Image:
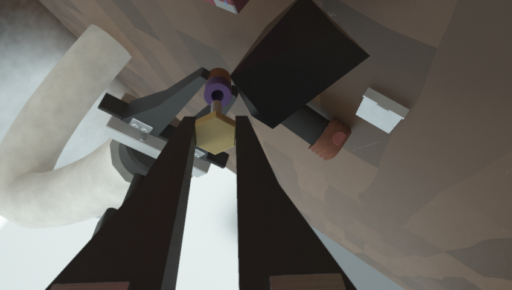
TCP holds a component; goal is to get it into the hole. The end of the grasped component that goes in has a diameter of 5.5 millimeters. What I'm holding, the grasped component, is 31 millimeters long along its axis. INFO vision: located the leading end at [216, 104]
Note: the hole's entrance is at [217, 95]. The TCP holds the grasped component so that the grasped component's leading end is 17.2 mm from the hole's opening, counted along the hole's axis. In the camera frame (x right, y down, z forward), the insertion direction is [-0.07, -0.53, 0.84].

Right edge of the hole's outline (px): [224, 96]
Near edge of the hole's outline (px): [218, 90]
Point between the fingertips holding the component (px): [216, 122]
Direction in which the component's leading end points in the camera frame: [-0.08, -0.53, 0.84]
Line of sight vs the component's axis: 27°
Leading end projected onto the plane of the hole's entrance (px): [217, 90]
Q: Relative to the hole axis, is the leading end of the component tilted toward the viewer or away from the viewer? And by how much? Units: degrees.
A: 0°
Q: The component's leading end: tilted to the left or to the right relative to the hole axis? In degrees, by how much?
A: Left, 1°
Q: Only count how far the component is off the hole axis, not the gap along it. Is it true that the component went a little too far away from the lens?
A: No
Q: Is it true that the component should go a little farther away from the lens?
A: Yes
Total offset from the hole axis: 3 mm
